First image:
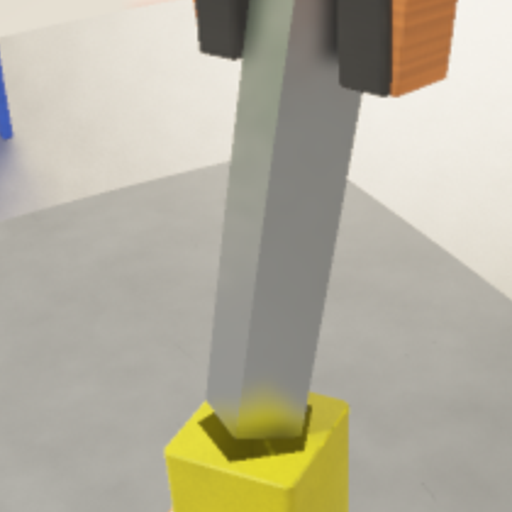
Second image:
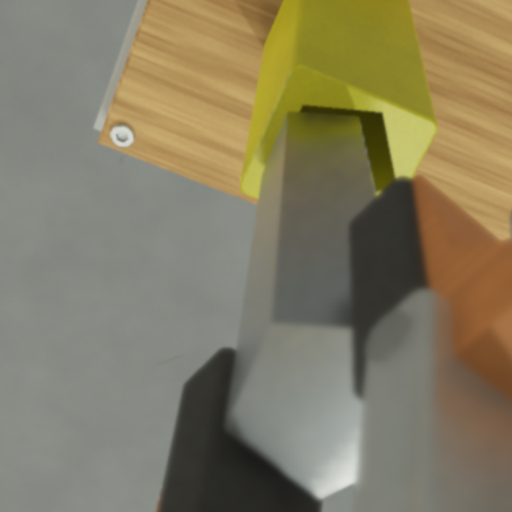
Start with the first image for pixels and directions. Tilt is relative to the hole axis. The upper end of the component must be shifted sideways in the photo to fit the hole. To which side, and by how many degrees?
Left, 9.1°

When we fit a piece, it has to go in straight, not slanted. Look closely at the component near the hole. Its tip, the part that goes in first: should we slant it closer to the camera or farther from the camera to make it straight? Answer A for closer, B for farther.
A

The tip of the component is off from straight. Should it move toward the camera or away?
toward

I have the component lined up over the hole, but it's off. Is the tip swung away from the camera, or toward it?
Away from the camera.

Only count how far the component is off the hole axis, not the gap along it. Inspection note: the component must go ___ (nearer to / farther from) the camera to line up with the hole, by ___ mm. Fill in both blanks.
Nearer to, 3 mm

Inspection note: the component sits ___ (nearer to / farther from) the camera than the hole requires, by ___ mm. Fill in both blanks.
Farther from, 3 mm

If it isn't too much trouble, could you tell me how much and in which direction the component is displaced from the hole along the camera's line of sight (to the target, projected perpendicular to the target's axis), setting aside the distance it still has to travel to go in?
3 mm away from the camera
